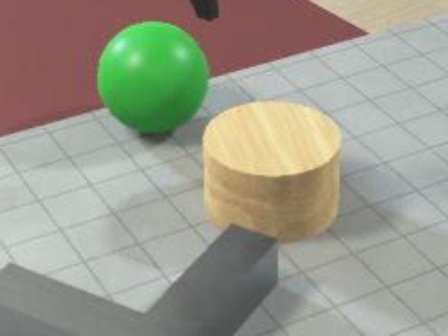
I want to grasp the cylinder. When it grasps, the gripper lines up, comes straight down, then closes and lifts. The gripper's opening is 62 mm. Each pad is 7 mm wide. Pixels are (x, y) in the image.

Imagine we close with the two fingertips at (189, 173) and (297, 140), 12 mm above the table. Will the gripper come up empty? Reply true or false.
true
